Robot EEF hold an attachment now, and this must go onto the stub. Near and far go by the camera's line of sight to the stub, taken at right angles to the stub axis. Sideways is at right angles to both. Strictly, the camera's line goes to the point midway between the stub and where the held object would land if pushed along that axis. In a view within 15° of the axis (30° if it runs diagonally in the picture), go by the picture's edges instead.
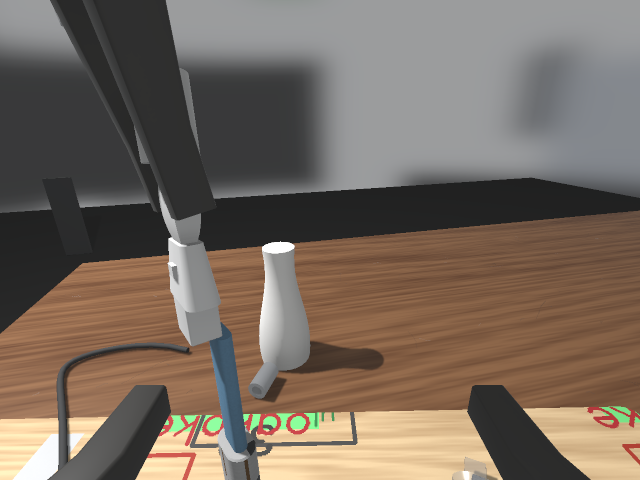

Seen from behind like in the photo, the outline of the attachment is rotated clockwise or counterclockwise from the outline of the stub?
clockwise

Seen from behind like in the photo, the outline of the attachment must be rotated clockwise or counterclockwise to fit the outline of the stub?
counterclockwise

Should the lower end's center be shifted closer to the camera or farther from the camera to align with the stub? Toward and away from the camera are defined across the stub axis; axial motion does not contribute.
farther

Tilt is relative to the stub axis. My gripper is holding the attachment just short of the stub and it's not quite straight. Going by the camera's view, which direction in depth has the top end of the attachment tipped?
Away from the camera

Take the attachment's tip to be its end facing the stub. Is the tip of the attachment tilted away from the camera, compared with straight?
No

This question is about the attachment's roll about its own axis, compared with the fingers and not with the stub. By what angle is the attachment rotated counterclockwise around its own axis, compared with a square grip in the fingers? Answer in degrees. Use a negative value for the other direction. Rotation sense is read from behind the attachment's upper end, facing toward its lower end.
0

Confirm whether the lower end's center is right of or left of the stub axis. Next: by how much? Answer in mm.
5.9 mm left

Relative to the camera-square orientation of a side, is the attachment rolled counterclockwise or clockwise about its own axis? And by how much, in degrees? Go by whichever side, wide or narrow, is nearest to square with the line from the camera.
11° counterclockwise

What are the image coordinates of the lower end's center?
(200, 331)

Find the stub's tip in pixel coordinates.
(219, 330)

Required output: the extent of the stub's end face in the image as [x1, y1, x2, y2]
[206, 321, 231, 340]

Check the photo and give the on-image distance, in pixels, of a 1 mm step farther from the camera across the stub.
1.6

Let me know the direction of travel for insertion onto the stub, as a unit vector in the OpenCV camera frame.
[0.02, 0.93, 0.35]

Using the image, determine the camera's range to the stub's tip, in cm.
12.1 cm

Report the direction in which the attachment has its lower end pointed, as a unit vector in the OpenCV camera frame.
[0.07, 0.97, 0.24]

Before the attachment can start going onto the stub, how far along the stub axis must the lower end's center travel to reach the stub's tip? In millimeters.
2.0 mm

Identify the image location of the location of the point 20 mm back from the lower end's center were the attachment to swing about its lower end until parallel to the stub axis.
(190, 277)

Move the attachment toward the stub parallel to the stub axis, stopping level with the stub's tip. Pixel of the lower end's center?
(201, 337)
